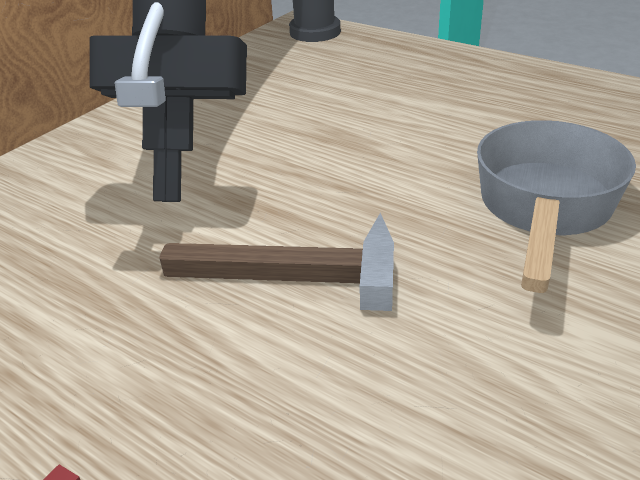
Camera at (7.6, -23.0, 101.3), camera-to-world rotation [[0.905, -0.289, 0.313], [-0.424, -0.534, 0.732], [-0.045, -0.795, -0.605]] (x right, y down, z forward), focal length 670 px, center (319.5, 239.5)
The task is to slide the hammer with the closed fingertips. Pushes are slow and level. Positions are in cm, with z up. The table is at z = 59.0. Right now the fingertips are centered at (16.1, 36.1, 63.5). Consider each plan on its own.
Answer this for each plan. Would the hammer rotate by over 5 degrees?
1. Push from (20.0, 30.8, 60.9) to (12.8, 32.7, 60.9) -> No
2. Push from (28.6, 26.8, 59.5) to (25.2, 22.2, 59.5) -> Yes
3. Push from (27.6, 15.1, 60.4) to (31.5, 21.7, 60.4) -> No
